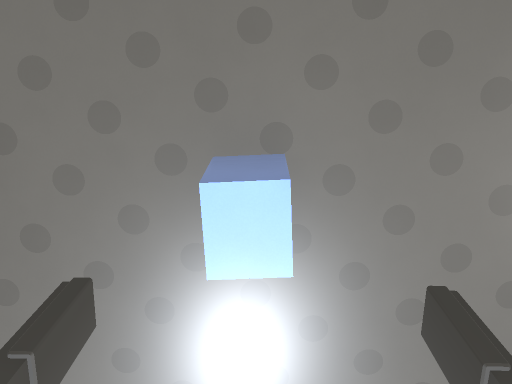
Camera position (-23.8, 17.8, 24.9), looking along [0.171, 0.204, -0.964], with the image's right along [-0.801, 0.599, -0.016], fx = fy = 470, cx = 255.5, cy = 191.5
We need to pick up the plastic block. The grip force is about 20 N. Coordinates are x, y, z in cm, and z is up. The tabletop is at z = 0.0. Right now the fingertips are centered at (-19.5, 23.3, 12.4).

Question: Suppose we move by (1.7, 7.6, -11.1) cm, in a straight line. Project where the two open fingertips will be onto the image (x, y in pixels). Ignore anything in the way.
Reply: (231, 320) and (404, 324)

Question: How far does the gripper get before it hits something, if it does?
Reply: All the way
